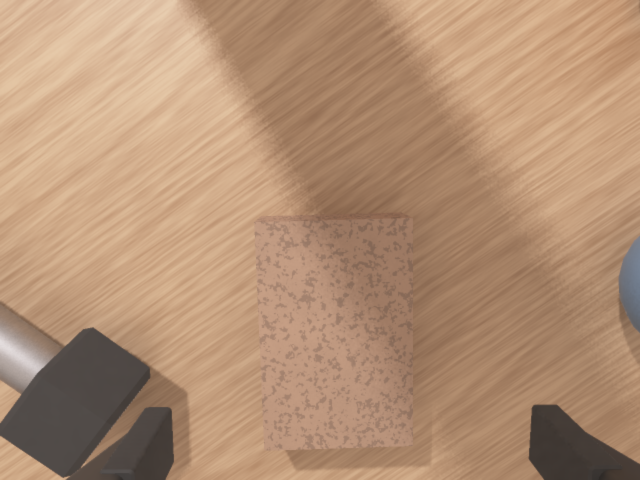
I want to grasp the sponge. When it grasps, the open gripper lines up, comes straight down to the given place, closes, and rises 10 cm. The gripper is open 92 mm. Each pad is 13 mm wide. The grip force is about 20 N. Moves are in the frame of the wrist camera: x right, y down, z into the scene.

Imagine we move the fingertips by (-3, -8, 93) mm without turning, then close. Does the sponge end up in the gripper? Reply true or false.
true

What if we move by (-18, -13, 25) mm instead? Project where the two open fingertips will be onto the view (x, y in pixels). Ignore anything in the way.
(140, 361) and (438, 359)

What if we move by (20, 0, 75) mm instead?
(276, 363) and (501, 361)

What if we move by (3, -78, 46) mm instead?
(221, 159) and (482, 159)
